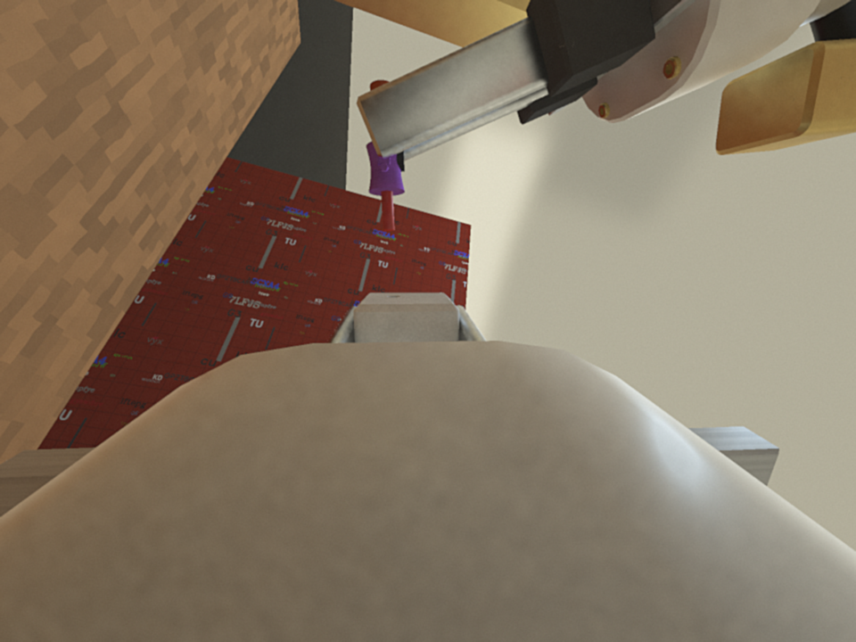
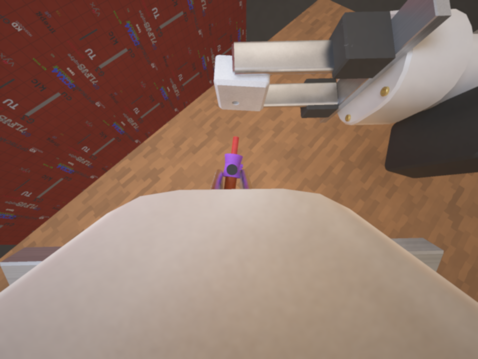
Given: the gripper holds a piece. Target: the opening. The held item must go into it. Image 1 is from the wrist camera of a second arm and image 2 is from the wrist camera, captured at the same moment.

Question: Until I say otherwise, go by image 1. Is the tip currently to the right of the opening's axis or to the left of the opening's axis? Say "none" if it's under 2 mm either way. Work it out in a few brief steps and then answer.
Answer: Tip at (388, 230), opening at (393, 296)
Gap along the axis ≈ 22.8 mm
Pushed straight in, it lands at (390, 297)
Its miss has a component of 3.7 px to the left
Scale that way ≈ 2.82 px/mm
Offset = 3.7 / 2.82 = 1.3 mm
Final answer: none
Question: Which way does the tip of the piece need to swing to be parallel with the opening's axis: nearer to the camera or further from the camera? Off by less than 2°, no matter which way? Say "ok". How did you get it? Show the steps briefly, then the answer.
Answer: If it were straight, the piece would be seen about 93° from end-on
It's seen about 97° from end-on
Its back end leans 97 - 93 = 4° further from the camera, so its tip points nearer to the camera
Final answer: Further
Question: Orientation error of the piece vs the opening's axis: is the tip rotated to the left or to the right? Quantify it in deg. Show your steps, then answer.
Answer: Tip at (388, 230)
20 mm back along its center line: (385, 168)
If it were straight, that would be at (387, 166)
The difference has a component of 1.8 px to the left
At about 3.07 px/mm, that's 1.8 / 3.07 = 0.6 mm
Its back end leans asin(0.6 / 20) = 2° that way, so its tip points to the right
Final answer: Right, 2°
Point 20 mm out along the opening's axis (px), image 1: (392, 239)
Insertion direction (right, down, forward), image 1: [0.00, 0.98, 0.21]
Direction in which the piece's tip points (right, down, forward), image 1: [0.03, 0.99, 0.14]
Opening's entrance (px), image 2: (235, 103)
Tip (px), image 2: (236, 137)
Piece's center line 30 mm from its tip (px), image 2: (230, 182)
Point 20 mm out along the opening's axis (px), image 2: (233, 132)
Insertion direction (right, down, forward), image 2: [0.05, -0.99, 0.10]
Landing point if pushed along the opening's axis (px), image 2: (238, 104)
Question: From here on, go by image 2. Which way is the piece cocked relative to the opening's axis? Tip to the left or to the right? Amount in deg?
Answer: Right, 4°
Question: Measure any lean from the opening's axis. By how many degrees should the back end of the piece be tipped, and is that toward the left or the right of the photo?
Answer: 4°, toward the right.
